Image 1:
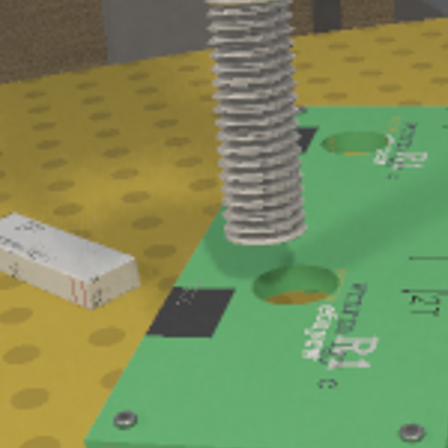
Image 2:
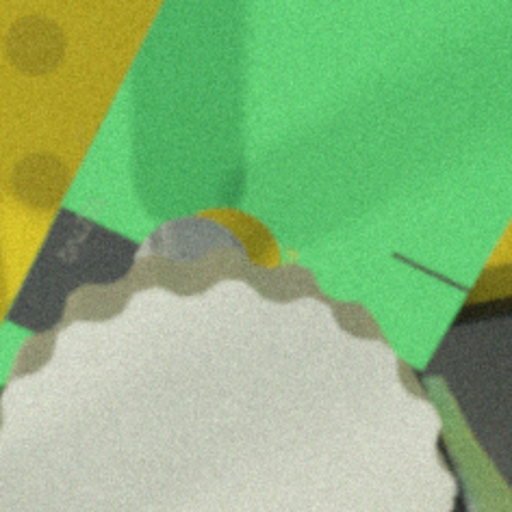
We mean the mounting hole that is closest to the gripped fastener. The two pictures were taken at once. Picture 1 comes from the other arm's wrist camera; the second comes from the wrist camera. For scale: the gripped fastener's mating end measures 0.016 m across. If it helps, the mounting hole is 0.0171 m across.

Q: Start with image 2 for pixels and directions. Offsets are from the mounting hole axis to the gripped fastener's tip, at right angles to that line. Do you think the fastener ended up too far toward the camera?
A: Yes

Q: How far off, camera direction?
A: 2.6 mm too close to the camera.

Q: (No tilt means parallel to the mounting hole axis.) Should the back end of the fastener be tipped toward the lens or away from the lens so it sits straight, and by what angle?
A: Away from the lens, 6°

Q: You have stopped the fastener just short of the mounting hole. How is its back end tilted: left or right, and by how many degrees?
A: Right, 2°

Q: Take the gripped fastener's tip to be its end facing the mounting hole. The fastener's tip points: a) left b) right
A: a

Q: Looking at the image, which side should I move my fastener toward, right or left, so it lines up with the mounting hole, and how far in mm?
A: Right, 4.4 mm

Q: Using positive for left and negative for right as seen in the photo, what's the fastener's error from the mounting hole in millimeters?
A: +4.4 mm
